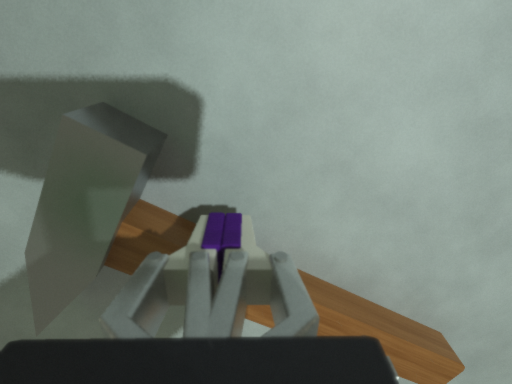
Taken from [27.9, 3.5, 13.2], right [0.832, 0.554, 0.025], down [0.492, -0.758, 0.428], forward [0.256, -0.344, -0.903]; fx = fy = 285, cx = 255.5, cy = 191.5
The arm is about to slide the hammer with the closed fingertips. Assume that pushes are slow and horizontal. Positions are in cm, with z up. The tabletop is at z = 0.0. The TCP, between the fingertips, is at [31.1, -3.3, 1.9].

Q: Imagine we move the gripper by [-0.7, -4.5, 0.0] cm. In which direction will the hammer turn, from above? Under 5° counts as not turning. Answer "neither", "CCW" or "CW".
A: CW
